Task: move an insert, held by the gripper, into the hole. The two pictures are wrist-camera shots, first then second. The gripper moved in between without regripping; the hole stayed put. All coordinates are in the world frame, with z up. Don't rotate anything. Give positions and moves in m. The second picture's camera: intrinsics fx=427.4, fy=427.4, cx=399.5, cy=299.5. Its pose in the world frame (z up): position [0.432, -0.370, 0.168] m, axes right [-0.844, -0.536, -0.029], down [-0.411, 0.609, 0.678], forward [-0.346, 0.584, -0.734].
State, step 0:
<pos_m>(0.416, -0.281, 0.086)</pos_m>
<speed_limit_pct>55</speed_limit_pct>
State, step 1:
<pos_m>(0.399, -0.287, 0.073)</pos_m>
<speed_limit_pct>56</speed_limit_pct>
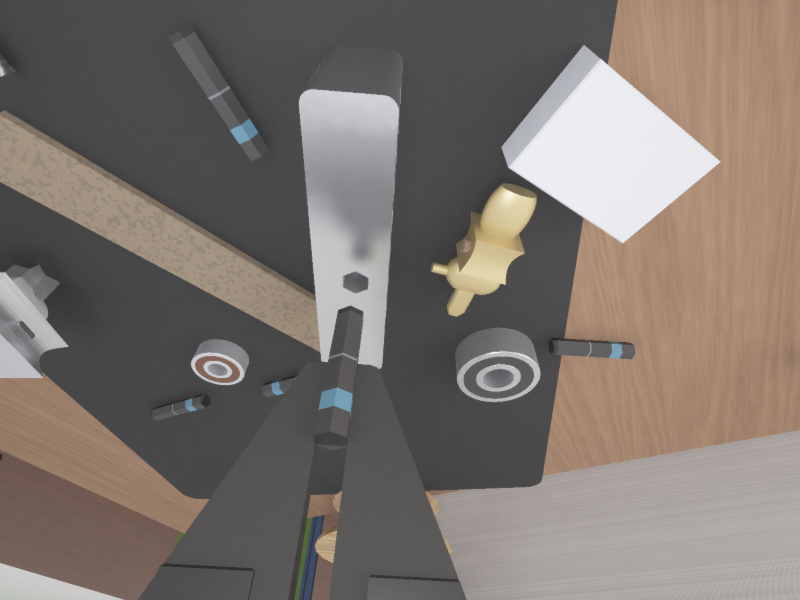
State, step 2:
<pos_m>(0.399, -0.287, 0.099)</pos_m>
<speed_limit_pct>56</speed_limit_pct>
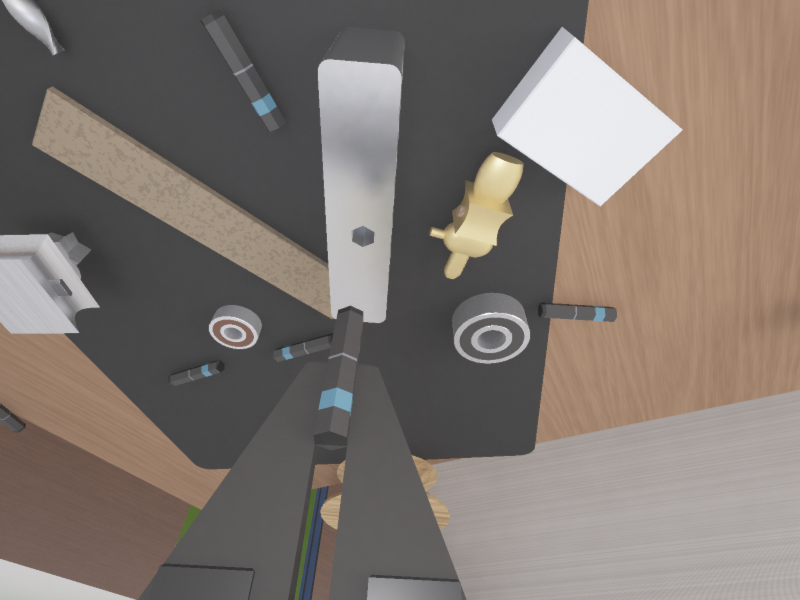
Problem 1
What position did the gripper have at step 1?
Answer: (0.399, -0.287, 0.073)

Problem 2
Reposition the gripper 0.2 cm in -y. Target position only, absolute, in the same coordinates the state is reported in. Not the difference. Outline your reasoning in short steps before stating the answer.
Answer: Now at (0.399, -0.287, 0.099)
Move by (0.000, -0.002, 0.000)
x: 0.399 + 0.000 = 0.399
y: -0.287 - 0.002 = -0.289
z: 0.099 + 0.000 = 0.099
Final answer: (0.399, -0.289, 0.099)
